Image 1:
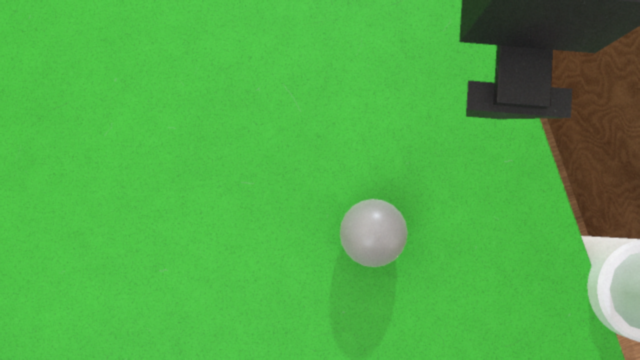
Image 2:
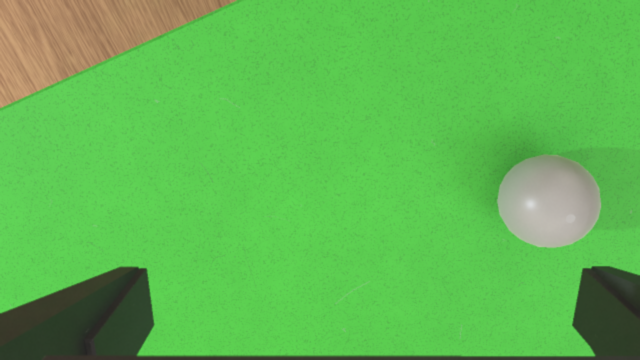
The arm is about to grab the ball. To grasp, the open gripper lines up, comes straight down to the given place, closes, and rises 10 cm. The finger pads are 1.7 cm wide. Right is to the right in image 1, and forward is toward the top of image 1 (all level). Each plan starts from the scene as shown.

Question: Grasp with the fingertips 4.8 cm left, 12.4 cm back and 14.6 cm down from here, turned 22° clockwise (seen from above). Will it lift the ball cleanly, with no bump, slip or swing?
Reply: No

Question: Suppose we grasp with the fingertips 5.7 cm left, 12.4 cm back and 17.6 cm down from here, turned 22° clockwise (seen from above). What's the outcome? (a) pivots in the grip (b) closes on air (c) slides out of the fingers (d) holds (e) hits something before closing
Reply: d

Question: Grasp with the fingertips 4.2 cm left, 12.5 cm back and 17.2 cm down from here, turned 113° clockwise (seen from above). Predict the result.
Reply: It's held firmly, and lifts cleanly.

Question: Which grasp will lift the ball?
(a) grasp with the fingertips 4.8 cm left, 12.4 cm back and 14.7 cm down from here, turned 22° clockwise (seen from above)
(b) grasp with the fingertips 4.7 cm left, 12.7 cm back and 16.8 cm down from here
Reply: (b)
